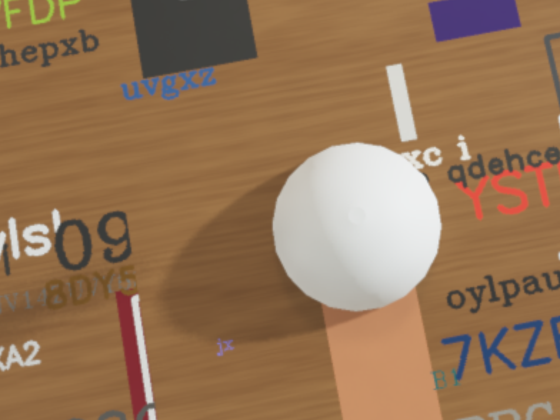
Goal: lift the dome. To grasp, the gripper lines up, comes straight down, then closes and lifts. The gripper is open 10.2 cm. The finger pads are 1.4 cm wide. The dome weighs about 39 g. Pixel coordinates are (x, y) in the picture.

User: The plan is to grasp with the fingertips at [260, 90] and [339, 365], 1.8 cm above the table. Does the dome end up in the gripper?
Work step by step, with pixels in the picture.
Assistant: Way in: clear.
The fingers overlap it by 1.1 cm from their tips.
They meet a corner or a slope.
That's too steep for friction to hold.
Answer: No
